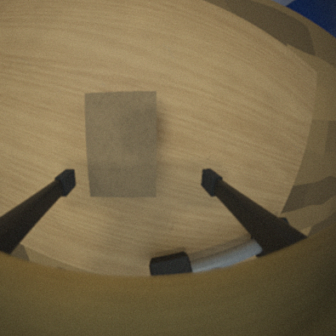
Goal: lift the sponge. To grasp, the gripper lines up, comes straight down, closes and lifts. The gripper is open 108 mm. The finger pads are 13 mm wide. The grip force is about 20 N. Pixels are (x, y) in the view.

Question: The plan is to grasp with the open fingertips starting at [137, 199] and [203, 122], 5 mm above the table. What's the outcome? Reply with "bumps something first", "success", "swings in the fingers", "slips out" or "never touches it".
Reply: slips out
